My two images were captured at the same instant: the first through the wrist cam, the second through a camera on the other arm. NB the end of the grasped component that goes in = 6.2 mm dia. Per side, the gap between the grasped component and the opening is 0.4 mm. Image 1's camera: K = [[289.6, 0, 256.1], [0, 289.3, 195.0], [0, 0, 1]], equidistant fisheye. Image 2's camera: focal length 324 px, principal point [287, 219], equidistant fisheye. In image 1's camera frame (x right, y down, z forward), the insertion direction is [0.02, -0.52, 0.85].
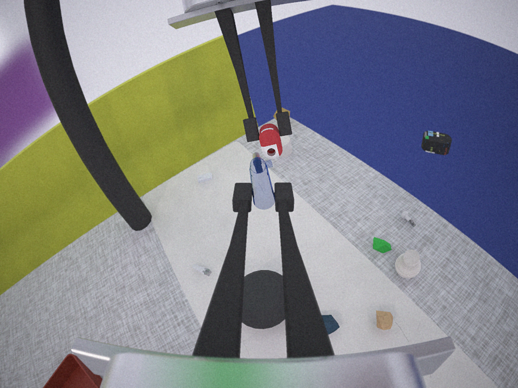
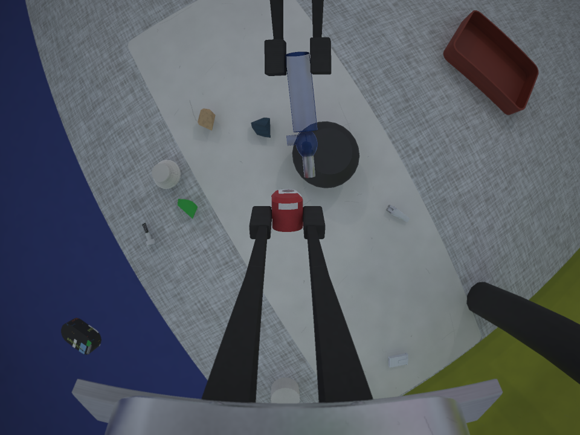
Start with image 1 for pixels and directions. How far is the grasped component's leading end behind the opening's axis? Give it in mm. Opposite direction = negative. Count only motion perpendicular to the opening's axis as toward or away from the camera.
-0.8
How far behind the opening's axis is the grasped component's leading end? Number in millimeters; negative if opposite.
-0.8
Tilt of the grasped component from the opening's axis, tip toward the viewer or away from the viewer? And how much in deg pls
1° away
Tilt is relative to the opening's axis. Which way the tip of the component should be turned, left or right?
It should be turned to the right.
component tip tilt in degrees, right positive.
-5
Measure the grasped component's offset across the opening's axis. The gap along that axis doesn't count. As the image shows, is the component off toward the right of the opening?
No
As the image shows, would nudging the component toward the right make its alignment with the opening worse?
No
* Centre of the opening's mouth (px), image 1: [271, 152]
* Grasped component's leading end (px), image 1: [255, 155]
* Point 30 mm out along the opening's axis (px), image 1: [272, 168]
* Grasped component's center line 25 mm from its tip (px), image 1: [258, 169]
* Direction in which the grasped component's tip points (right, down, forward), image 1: [-0.07, -0.50, 0.86]
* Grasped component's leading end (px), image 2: [309, 176]
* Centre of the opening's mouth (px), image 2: [288, 190]
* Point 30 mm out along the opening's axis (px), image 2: [287, 137]
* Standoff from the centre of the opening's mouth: 8.6 mm
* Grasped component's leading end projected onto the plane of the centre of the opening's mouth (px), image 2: [309, 191]
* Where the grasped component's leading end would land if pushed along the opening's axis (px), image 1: [256, 151]
